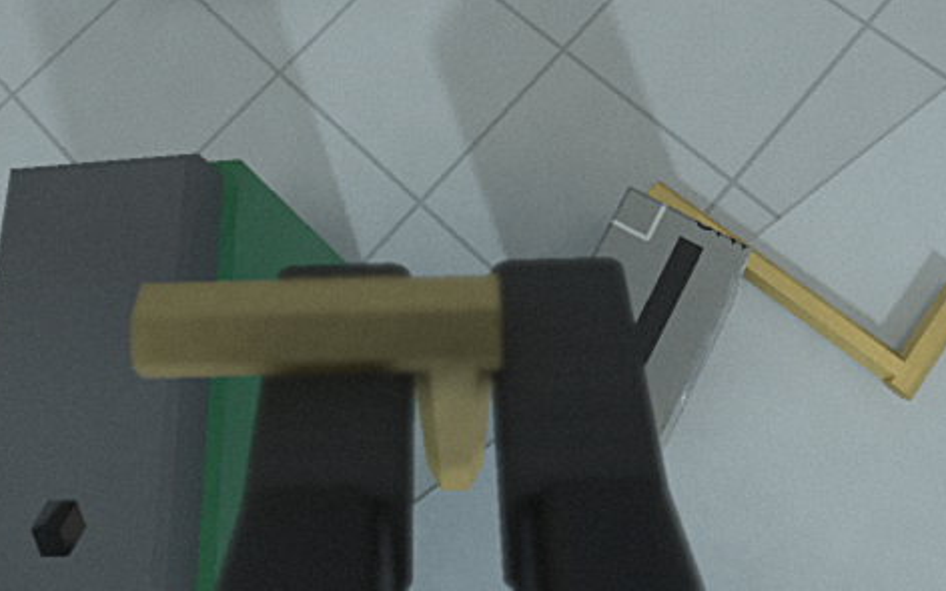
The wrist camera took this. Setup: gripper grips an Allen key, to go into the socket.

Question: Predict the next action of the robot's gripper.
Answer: Swing the Allen key's rear end 6 degrees down in the image and 8 degrees away from the camera, pivoting on its tip. Move the Allen key 10.4 mm down in the image and 38.9 mm away from the camera. Then slide it straight in.
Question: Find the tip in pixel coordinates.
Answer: (455, 464)
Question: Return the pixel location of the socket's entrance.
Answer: (58, 527)
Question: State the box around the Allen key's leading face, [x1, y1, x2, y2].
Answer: [429, 439, 481, 491]
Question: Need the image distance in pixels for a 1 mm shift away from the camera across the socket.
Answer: 9.4
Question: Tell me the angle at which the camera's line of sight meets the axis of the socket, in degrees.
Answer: 27 degrees
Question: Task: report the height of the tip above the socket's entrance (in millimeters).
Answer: 2.8 mm
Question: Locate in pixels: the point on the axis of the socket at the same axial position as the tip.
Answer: (44, 527)
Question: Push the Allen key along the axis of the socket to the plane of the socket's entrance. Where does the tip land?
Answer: (459, 467)
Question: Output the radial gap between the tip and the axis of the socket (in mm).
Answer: 40.2 mm
